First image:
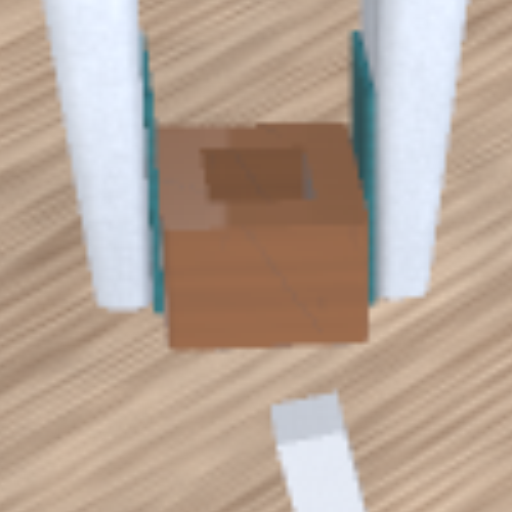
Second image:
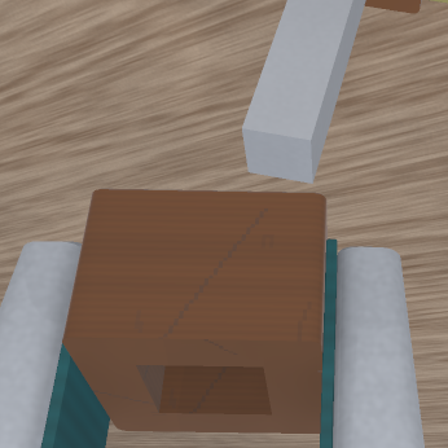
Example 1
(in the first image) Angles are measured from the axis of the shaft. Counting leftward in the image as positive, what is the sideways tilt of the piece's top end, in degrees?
-11°
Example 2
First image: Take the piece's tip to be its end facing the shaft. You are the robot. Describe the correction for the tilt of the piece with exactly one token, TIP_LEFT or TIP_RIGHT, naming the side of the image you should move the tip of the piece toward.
TIP_RIGHT
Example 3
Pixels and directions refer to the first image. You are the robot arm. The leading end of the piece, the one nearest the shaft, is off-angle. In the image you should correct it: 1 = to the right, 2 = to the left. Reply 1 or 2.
1
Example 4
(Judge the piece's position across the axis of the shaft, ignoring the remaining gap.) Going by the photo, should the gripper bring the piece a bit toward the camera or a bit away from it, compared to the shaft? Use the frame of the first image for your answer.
A bit toward the camera, 3.0 mm.
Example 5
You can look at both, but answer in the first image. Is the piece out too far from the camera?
Yes
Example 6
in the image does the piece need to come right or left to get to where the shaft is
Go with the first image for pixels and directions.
right
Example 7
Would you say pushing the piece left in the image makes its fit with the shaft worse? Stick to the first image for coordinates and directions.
Yes
